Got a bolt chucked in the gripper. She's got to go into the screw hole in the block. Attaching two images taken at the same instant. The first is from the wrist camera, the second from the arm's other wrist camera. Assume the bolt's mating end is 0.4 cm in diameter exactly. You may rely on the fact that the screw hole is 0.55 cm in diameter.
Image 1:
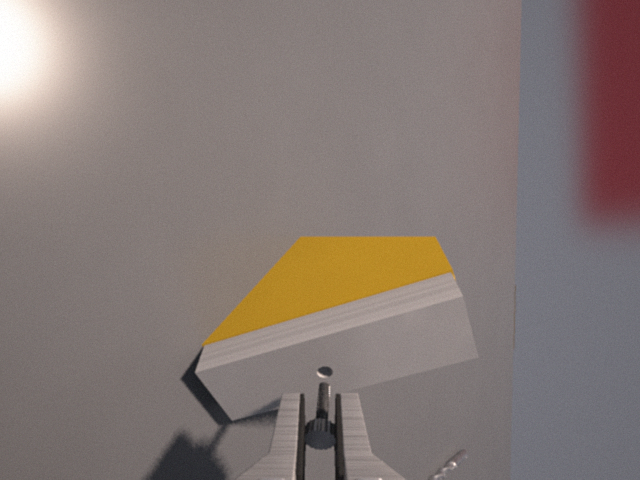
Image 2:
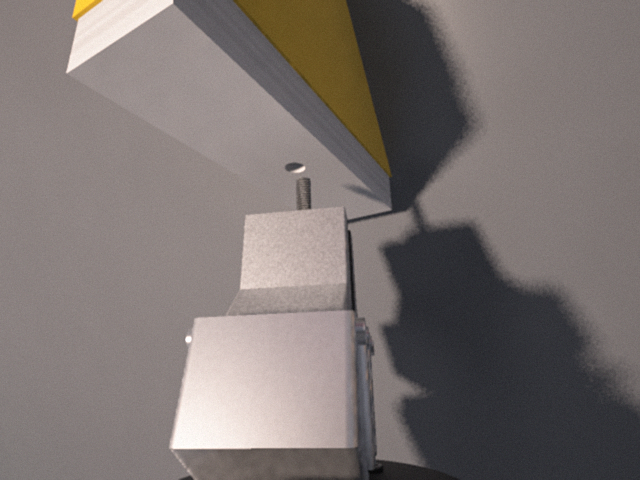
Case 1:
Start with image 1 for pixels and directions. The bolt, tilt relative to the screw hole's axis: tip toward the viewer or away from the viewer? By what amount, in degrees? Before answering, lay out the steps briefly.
If it were straight, the bolt would be seen about 50° from end-on
It's seen about 50° from end-on
Its tail end leans 50 - 50 = 0°
Answer: 0 degrees
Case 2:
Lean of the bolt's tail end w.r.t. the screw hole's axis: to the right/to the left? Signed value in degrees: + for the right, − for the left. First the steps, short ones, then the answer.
Tip at (324, 385)
10 mm back along its center line: (322, 411)
If it were straight, that would be at (325, 411)
The difference has a component of 2.6 px to the left
At about 3.19 px/mm, that's 2.6 / 3.19 = 0.8 mm
Its tail end leans asin(0.8 / 10) = 5° that way, so its tip points to the right
Answer: -5
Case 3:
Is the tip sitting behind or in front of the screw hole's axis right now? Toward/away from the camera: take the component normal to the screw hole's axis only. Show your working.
Image 1: tip at (324, 385), screw hole at (325, 372)
Image 2: tip at (303, 179), screw hole at (294, 167)
Let g be the gap along the axis, d the offset away from image 1's camera, and s the offset to the right in image 1
s ≈ -0.1 mm
In image 1 it looks 4.3 mm out along the axis: 0.75 g + 0.66 d = 4.3
In image 2 it looks 2.2 mm across the axis (right is positive): 0.97 d - 0.23 s = 2.2
Solving: g = 3.8 mm, d = 2.2 mm
Answer: behind
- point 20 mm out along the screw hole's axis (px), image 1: (325, 425)
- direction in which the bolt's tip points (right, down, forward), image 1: [0.08, -0.49, 0.87]
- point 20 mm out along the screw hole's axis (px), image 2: (294, 239)
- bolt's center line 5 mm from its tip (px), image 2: (303, 197)
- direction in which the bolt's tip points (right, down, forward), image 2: [-0.03, -0.97, 0.24]
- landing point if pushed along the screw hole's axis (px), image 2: (303, 167)
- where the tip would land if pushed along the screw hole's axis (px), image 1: (324, 376)
